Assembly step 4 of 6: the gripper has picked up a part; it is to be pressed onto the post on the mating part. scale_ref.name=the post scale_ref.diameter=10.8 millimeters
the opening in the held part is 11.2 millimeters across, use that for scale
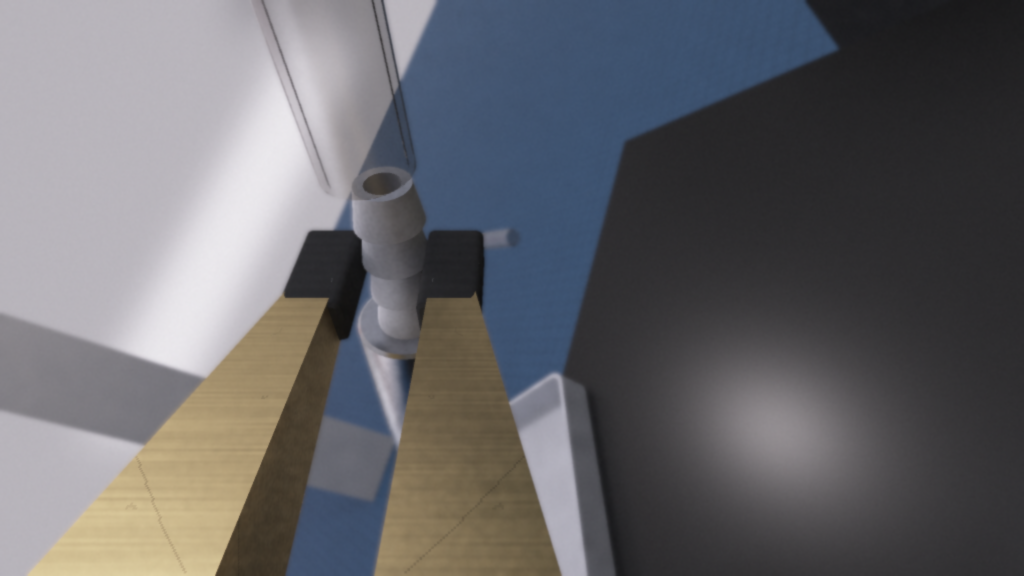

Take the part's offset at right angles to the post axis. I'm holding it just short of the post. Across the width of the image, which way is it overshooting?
To the left.
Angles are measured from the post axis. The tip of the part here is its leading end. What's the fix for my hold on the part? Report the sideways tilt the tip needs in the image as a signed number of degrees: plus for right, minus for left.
-3°
